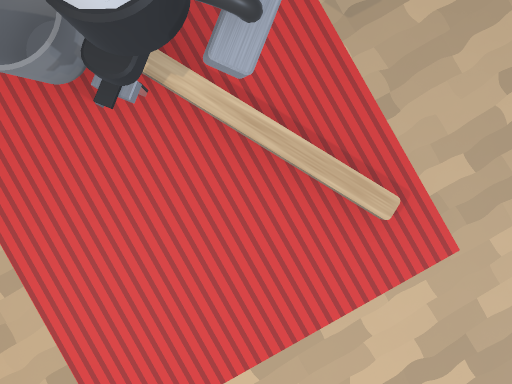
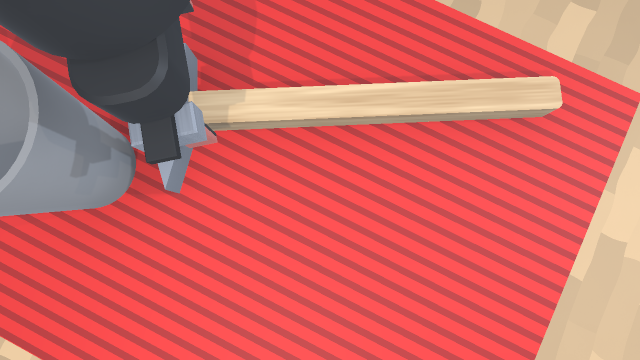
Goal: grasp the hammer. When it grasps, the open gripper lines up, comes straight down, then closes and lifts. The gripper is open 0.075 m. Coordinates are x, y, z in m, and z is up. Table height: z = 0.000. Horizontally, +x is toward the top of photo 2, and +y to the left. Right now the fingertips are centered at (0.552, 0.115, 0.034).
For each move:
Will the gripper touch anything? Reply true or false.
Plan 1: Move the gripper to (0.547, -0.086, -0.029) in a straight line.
true
